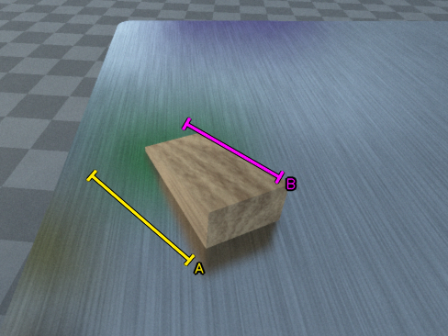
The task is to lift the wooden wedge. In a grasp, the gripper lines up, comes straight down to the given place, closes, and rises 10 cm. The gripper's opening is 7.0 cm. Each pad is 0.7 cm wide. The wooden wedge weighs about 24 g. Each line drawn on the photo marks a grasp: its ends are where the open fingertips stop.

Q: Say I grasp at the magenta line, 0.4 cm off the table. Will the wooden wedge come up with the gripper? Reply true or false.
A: false
